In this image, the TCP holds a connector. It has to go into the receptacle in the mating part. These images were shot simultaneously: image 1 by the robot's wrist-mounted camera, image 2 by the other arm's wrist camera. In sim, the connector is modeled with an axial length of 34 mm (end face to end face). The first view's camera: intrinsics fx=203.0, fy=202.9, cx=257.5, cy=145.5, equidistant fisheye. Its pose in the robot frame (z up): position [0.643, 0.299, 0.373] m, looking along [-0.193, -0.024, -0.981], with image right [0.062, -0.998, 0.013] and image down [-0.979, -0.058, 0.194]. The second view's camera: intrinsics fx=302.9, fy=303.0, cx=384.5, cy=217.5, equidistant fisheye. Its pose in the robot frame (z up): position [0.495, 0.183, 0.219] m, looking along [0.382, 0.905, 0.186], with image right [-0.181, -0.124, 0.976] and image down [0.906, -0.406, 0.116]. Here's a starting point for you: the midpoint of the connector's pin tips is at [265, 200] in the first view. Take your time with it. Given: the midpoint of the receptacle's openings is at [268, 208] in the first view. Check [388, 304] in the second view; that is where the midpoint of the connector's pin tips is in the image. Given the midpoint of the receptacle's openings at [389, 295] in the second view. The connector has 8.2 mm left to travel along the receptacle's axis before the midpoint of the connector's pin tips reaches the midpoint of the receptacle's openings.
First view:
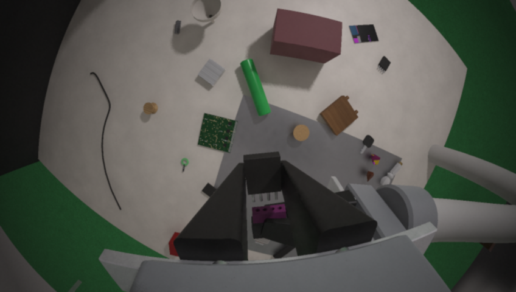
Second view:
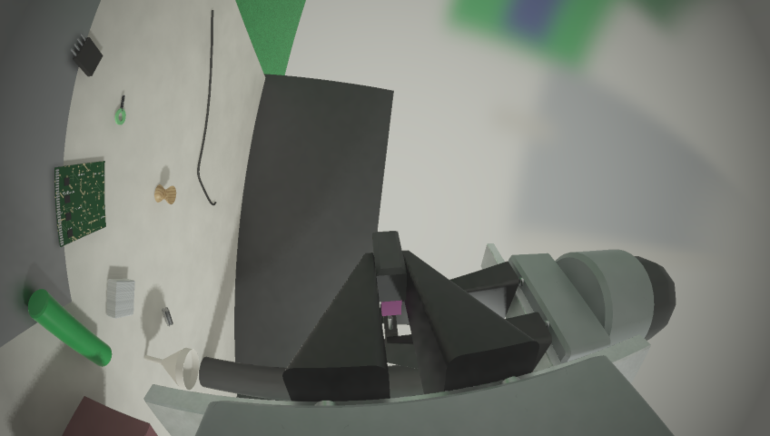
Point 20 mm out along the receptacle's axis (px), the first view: [267, 185]
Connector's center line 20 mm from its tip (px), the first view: [263, 175]
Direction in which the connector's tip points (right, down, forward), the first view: [0.08, 0.90, 0.43]
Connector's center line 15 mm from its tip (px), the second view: [390, 324]
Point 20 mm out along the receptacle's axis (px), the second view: [389, 323]
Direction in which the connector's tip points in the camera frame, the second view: [-0.05, -0.84, -0.54]
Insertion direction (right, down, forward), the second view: [-0.02, -0.84, -0.54]
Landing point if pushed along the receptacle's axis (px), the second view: [388, 292]
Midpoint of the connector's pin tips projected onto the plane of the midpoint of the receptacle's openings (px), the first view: [265, 209]
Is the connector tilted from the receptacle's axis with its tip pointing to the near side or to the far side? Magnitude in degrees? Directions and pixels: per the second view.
0 deg
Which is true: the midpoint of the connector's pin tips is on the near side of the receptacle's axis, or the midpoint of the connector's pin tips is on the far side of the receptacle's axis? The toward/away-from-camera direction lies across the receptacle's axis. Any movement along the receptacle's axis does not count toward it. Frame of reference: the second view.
Far side
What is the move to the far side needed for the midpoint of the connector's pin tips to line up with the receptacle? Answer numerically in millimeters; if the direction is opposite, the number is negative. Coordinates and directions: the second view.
-2
